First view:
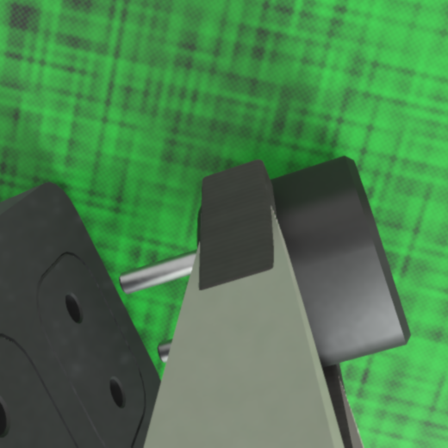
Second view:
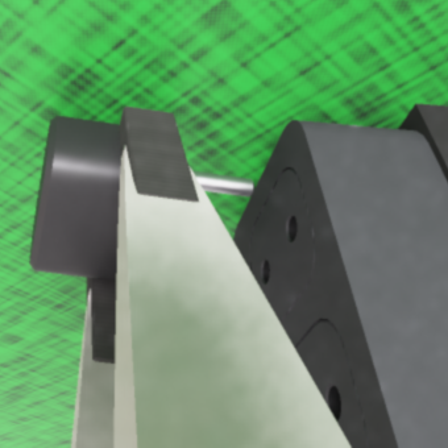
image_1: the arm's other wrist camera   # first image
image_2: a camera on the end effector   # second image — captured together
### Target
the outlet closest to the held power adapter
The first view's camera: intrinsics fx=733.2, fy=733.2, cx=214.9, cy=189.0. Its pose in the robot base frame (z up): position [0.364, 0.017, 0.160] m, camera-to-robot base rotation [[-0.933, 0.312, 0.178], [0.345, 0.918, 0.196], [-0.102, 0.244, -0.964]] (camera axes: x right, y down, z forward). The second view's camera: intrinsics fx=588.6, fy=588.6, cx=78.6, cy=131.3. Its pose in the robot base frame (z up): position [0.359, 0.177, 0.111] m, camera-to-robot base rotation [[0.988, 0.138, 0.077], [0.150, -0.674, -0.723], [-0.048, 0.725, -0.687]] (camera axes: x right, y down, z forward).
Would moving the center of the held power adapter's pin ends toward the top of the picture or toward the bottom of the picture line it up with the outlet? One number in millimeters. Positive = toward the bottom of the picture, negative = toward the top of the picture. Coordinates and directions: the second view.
6.6
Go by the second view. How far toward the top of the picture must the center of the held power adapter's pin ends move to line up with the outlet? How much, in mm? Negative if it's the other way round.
-6.6
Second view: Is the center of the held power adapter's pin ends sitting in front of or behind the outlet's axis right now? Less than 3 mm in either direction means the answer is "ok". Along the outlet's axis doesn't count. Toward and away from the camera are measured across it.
Behind
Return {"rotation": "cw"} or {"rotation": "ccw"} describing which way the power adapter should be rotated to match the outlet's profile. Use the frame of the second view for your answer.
{"rotation": "cw"}
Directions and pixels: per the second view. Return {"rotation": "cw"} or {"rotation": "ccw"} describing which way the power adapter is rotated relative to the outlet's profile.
{"rotation": "ccw"}
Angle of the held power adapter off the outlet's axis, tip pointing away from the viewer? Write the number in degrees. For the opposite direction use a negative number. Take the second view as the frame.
4
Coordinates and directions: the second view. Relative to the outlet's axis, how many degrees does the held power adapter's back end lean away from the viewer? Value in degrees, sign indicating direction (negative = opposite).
-4
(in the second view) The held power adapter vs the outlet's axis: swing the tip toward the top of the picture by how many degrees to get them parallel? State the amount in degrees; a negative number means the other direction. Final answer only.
3
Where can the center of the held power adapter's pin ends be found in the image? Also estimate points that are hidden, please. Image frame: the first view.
(142, 319)
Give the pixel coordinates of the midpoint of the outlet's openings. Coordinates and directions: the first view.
(96, 350)
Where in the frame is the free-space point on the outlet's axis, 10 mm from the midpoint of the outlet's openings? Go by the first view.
(142, 332)
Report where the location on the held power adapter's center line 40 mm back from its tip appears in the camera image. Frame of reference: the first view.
(334, 262)
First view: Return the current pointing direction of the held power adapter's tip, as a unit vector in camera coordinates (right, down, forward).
[-0.94, 0.31, 0.18]
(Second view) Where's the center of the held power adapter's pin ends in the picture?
(239, 219)
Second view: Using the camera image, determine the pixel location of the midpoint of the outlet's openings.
(277, 250)
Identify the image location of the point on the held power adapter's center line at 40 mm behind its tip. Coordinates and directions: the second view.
(78, 197)
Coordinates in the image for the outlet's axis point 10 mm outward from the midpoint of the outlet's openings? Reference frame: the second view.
(235, 247)
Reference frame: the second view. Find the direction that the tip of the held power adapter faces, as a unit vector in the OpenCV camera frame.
[0.99, 0.14, 0.08]
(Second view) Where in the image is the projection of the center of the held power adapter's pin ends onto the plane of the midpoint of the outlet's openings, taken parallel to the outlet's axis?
(271, 222)
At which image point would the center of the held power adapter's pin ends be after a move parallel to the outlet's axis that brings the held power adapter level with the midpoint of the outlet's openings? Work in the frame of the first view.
(106, 333)
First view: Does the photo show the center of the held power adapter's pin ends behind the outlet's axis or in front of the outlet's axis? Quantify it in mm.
Behind, 7.6 mm
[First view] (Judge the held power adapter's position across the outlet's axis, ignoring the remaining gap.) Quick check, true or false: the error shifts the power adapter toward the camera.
False
